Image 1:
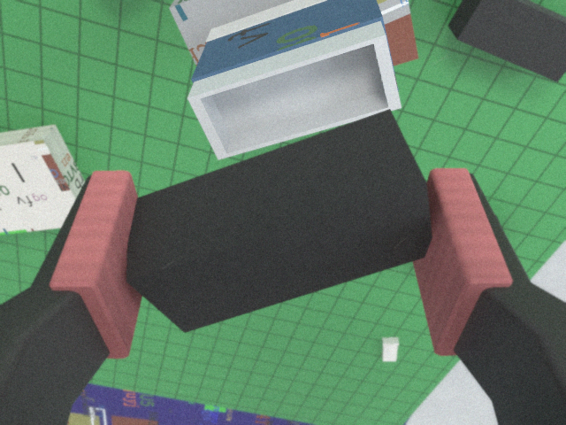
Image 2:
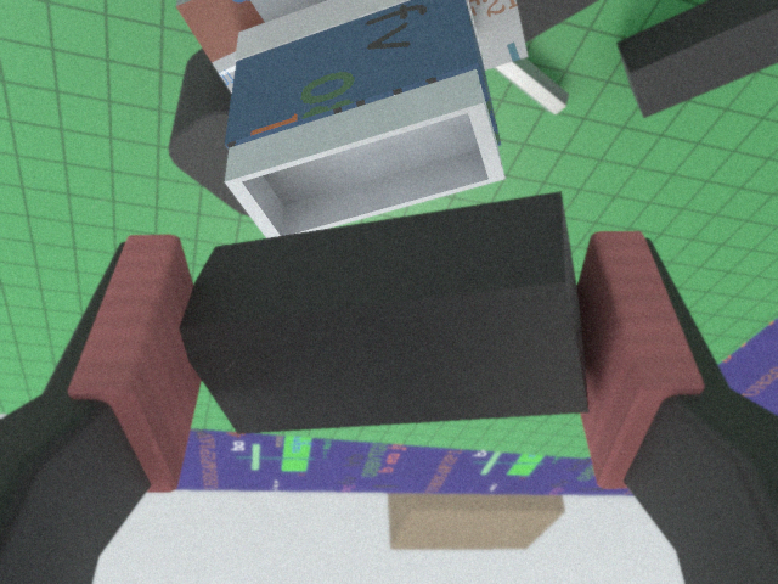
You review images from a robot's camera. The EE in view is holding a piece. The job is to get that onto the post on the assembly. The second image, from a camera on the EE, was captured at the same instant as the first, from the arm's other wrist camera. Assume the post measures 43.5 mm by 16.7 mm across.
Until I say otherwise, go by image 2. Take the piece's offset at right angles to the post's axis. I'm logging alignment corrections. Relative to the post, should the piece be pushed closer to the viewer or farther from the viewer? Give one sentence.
It should be pushed farther from the viewer.
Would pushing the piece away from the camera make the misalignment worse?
No
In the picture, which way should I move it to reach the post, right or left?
left
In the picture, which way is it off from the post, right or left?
right
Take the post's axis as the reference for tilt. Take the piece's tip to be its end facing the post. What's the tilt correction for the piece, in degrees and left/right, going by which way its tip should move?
12° left
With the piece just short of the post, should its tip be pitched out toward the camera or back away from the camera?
Out toward the camera
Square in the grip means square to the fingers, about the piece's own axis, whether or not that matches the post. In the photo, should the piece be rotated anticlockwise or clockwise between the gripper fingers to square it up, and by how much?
It should be rotated 17° clockwise between the fingers.
